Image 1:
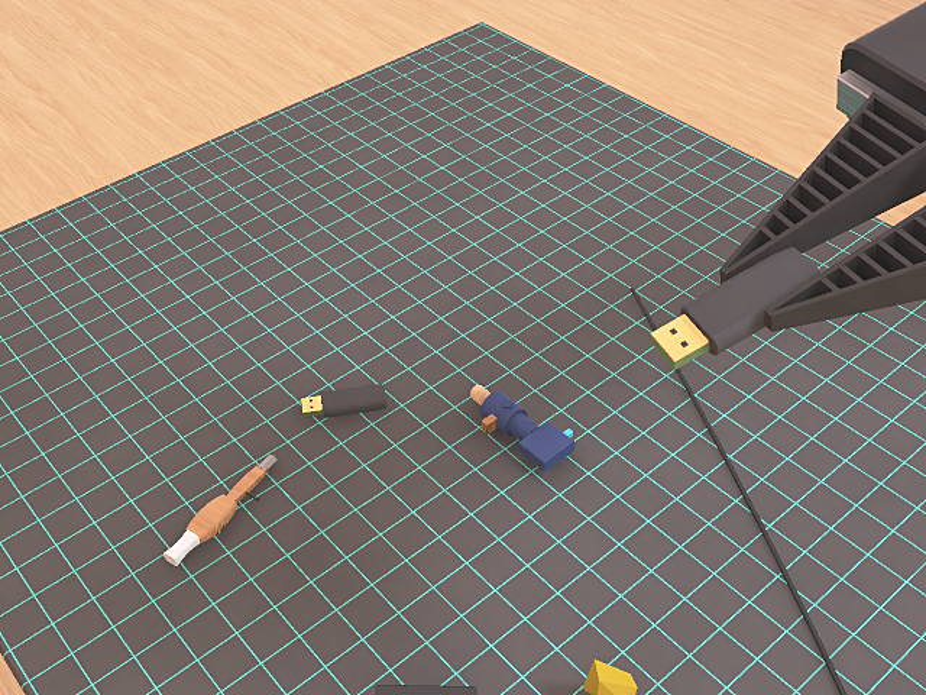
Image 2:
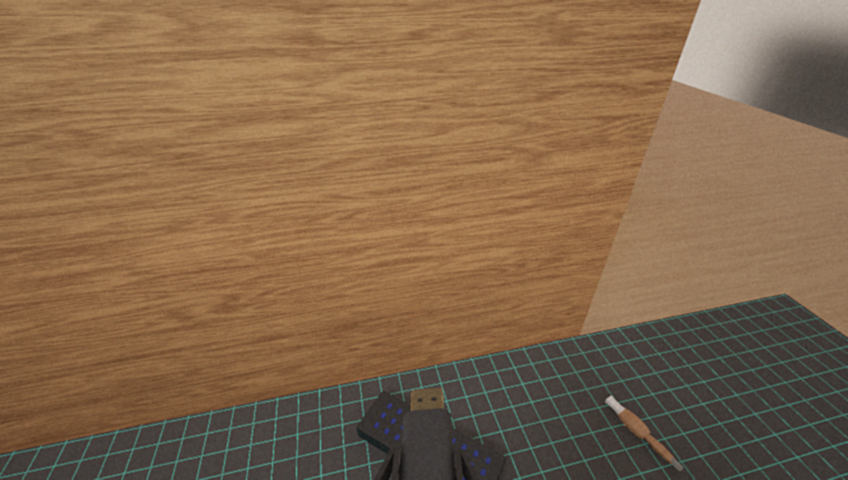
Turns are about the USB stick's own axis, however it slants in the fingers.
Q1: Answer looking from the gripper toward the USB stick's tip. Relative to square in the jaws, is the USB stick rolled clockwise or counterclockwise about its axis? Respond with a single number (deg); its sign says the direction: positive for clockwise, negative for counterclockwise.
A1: -7

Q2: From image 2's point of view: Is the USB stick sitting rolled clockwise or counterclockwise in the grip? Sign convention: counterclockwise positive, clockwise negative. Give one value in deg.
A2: 7

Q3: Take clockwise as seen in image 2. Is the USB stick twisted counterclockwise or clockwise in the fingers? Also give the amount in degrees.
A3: 7° counterclockwise
